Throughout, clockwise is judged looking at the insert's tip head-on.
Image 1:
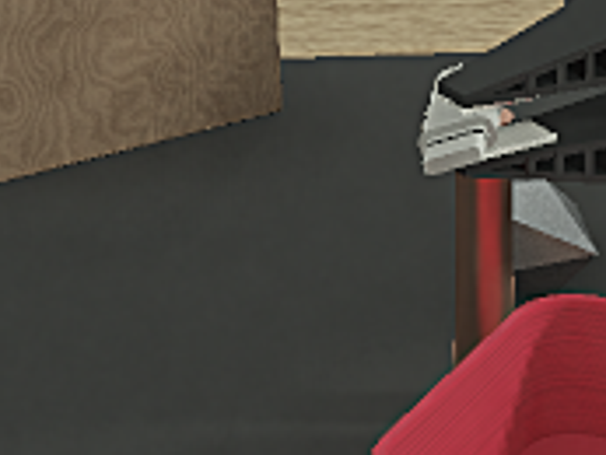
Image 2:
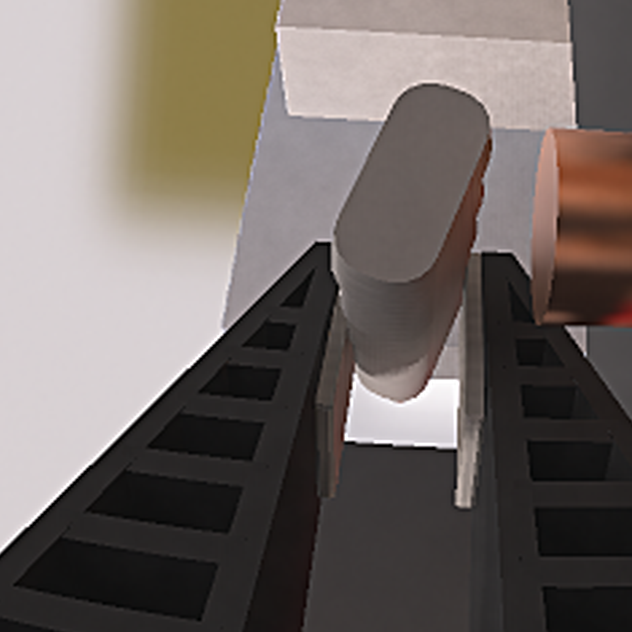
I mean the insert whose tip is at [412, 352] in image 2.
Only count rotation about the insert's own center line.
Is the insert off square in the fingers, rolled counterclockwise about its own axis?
yes
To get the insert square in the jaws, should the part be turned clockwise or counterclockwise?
clockwise
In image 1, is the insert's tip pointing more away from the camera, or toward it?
toward
